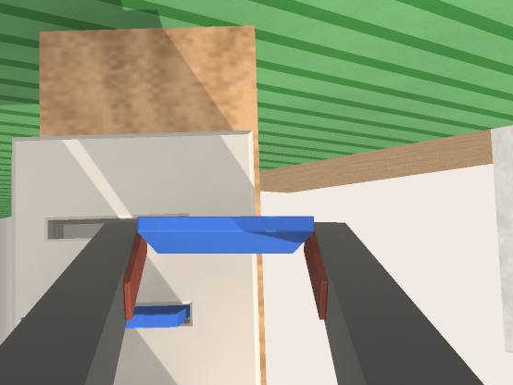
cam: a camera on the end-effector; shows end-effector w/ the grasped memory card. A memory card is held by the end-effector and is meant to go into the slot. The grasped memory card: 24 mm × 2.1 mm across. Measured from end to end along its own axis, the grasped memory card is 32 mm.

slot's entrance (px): (117, 227)
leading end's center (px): (225, 247)
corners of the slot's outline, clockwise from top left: (47, 220), (187, 215), (187, 235), (47, 239)
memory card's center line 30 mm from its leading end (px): (225, 225)
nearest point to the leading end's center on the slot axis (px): (115, 226)
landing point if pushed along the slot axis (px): (225, 248)
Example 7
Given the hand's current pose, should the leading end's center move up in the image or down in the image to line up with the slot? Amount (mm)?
up, 3.7 mm
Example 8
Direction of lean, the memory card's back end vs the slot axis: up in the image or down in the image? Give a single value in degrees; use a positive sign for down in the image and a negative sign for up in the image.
-4
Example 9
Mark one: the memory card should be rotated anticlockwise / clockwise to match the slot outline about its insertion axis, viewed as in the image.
anticlockwise
